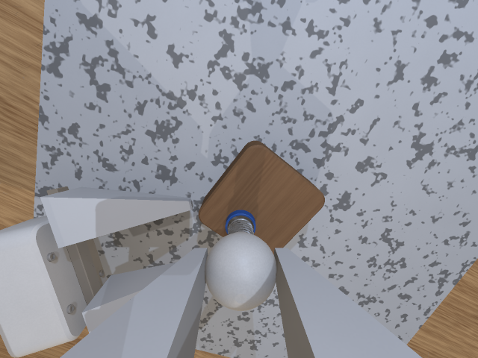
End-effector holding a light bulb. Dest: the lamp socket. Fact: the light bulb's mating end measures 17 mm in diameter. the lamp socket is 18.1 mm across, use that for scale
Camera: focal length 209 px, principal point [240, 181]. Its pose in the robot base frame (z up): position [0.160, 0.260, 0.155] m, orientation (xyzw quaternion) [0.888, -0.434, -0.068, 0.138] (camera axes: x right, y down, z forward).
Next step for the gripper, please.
It's lined up and straight, so slide it straight in.

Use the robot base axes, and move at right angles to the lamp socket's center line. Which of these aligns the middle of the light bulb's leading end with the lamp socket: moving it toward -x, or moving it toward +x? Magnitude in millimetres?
0.0 mm

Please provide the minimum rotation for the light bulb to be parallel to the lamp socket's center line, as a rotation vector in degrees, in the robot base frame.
[0, 0, 0]

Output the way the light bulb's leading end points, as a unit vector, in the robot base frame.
[0.00, 0.00, -1.00]

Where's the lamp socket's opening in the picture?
[240, 227]

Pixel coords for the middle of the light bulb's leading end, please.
[240, 229]

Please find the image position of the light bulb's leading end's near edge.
[240, 218]

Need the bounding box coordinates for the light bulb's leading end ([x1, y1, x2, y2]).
[229, 218, 252, 239]

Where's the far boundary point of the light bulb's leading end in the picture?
[240, 239]

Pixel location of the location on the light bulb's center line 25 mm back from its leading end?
[240, 252]

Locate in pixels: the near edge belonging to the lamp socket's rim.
[240, 215]

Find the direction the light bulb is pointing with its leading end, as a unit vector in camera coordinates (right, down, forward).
[0.00, -0.30, 0.95]

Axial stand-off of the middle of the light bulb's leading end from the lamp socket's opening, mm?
1.4 mm

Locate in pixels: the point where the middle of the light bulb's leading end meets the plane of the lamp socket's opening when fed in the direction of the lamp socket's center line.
[240, 228]

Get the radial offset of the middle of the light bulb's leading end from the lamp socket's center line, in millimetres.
0.4 mm
